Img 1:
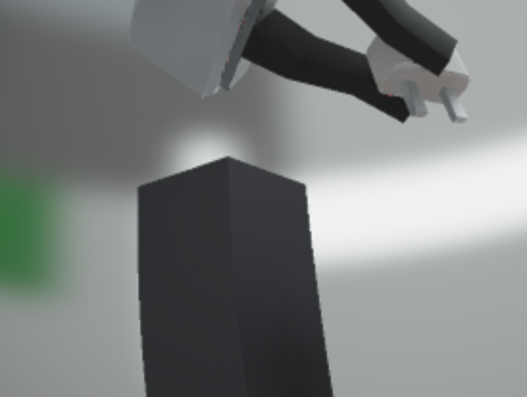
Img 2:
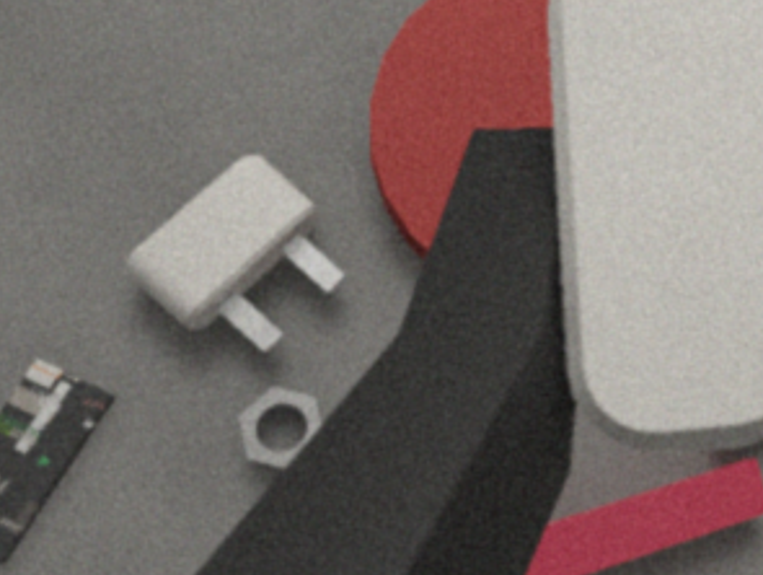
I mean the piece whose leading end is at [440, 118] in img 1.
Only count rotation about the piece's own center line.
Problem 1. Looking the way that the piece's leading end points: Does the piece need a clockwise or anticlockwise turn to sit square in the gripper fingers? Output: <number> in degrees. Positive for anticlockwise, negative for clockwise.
-3
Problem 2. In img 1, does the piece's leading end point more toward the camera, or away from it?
Toward
